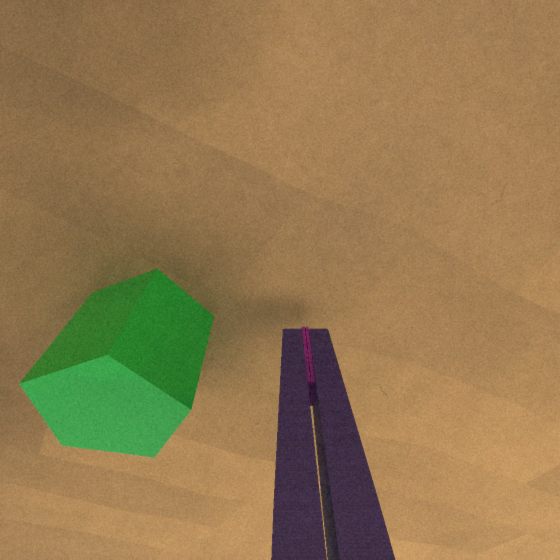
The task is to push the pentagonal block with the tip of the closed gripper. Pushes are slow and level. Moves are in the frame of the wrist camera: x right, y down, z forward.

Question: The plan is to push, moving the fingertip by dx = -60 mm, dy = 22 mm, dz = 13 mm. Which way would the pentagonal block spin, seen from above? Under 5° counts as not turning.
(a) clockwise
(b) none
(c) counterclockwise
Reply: a

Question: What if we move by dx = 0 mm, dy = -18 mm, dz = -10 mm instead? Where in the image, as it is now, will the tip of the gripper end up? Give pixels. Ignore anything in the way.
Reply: (306, 287)

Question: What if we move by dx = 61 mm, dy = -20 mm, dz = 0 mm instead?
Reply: (474, 283)
